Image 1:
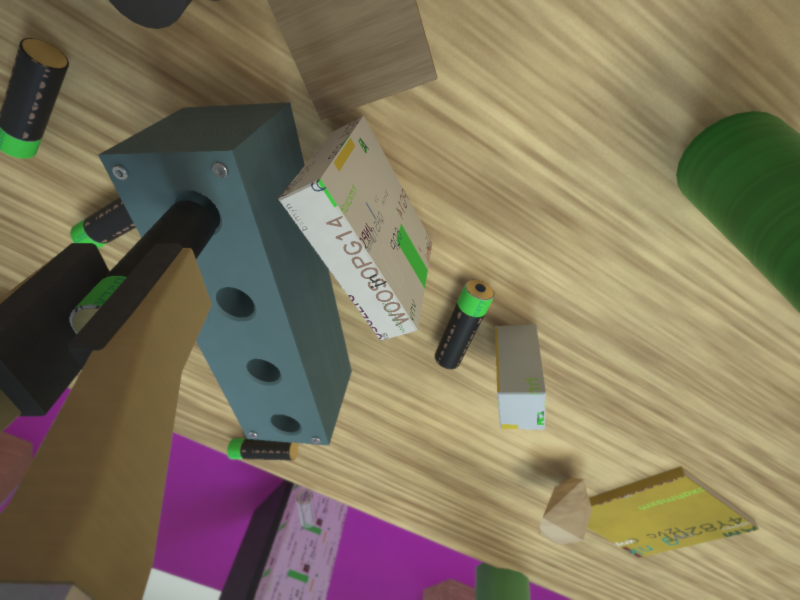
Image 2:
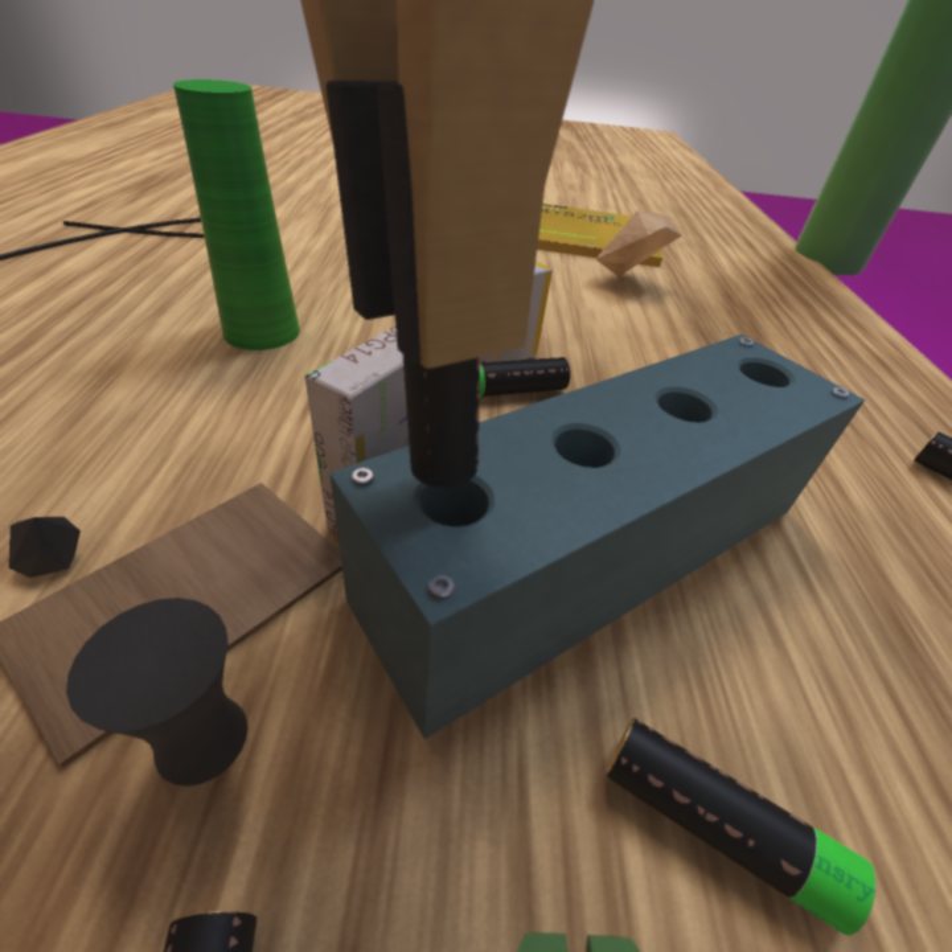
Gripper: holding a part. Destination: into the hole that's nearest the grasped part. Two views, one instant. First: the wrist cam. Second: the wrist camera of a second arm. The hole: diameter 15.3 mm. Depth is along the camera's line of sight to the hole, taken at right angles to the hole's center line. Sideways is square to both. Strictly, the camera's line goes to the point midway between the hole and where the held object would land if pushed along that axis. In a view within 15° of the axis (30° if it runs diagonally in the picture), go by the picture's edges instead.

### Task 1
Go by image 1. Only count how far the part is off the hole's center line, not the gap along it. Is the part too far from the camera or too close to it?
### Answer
Too close to the camera, by 3 mm.
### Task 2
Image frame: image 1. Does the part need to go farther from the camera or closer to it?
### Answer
Farther from the camera, by 3 mm.
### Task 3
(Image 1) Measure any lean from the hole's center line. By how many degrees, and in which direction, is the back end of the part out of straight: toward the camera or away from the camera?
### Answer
6°, toward the camera
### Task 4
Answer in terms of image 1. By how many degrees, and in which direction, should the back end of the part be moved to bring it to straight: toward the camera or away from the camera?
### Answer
6°, away from the camera
